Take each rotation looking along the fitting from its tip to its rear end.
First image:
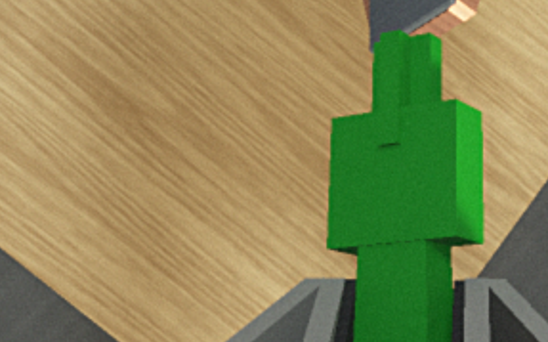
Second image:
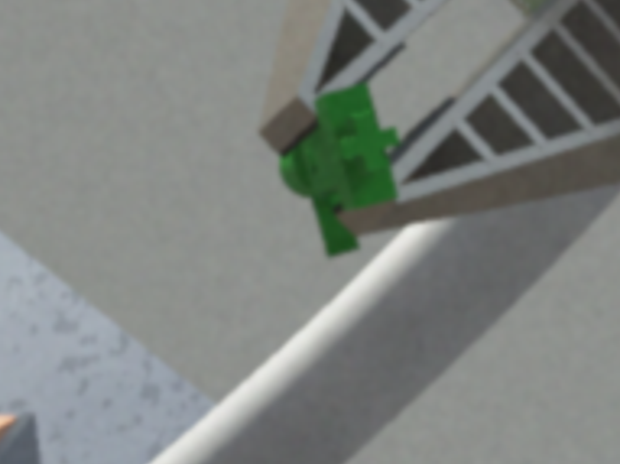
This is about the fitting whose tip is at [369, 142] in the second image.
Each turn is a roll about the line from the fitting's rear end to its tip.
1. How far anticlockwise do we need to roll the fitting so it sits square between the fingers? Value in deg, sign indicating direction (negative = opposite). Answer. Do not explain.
+28

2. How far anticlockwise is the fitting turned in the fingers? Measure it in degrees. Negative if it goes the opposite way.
-28
